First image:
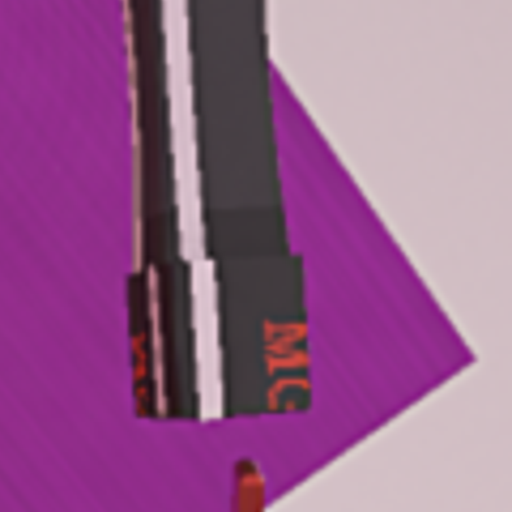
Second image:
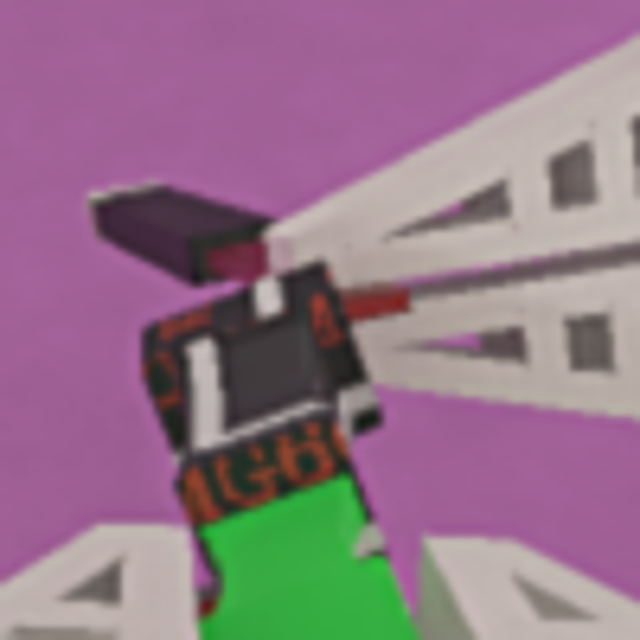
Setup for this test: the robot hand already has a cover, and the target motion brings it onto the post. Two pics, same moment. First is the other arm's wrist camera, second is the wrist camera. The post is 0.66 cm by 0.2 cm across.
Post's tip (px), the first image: [249, 467]
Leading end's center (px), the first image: [219, 414]
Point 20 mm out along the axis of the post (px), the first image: [263, 204]
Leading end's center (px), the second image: [255, 356]
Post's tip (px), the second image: [372, 308]
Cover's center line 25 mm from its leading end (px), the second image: [269, 442]
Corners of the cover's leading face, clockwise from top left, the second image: [137, 327], [325, 255], [373, 384], [188, 453]
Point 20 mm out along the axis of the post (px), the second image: [438, 334]
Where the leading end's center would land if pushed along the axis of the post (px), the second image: [250, 353]
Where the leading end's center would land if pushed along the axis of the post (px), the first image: [218, 438]

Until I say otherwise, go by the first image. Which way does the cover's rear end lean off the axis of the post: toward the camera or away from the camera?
Away

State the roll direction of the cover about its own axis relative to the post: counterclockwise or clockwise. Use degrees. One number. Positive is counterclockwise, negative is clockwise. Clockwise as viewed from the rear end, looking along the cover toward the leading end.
+12

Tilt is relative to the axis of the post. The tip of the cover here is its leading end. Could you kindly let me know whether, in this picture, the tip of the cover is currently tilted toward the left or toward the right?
The tip is tilted toward the right.

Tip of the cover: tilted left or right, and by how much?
Right by 7°

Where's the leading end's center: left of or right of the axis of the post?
Left

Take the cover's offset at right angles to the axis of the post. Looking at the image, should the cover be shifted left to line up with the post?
No

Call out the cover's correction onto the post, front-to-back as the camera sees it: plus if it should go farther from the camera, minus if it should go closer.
-10 mm

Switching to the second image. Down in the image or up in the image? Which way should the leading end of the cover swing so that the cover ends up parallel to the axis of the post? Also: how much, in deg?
Down, 7°
